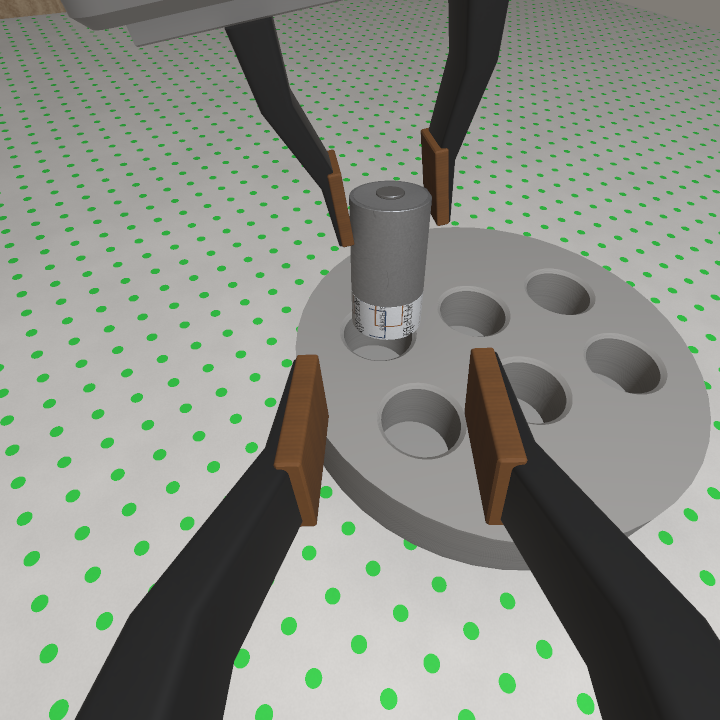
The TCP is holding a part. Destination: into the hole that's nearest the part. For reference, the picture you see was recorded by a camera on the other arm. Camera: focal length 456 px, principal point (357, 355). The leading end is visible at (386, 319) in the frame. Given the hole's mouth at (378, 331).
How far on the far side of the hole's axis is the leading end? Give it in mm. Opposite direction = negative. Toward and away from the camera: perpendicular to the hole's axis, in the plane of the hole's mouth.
+2.6
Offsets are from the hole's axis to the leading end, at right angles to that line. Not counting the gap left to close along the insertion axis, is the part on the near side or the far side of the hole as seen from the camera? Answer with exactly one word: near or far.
far
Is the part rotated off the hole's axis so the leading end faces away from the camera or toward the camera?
Toward
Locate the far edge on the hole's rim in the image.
(380, 307)
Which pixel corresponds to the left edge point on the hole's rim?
(344, 327)
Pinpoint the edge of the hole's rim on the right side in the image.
(412, 335)
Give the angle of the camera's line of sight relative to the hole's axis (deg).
44°
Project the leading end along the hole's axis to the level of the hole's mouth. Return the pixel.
(385, 328)
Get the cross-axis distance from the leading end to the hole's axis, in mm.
4.2 mm
